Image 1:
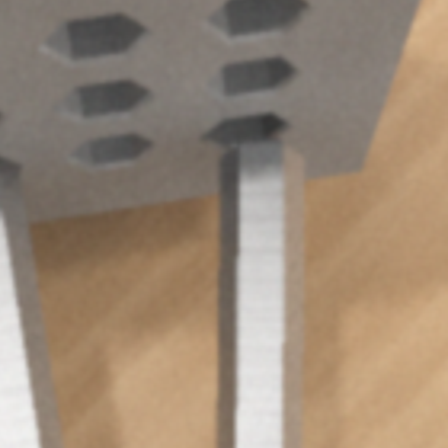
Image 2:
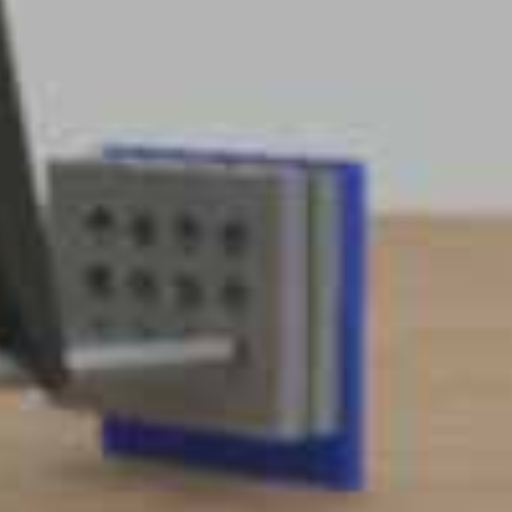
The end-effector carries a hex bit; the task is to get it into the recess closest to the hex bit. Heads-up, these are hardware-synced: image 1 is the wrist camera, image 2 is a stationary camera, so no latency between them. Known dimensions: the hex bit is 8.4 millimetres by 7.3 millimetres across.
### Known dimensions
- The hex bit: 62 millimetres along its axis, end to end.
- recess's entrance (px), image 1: (245, 132)
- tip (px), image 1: (262, 152)
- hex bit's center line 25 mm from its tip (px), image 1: (259, 398)
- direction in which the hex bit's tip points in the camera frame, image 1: [0.01, -0.99, 0.11]
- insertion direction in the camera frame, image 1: [-0.17, -0.98, 0.09]
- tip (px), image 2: (228, 354)
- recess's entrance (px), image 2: (232, 355)
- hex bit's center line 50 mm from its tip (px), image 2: (25, 370)
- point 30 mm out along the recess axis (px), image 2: (129, 368)
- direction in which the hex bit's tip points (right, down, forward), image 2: [0.82, -0.07, 0.57]
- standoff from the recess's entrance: 2.4 mm
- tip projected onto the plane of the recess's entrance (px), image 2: (236, 353)
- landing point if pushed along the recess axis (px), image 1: (257, 128)
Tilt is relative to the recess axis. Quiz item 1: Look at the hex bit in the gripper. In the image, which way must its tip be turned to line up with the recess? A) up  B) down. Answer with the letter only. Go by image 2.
A
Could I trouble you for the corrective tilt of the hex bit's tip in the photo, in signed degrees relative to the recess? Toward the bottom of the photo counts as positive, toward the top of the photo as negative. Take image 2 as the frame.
-2°
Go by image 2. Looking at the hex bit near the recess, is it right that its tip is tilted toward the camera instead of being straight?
Yes
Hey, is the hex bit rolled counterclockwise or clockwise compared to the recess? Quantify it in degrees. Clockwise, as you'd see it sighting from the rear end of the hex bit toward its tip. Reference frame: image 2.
counterclockwise, 3°
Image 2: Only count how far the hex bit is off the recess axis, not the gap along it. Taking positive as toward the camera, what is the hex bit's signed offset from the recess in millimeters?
+1.3 mm
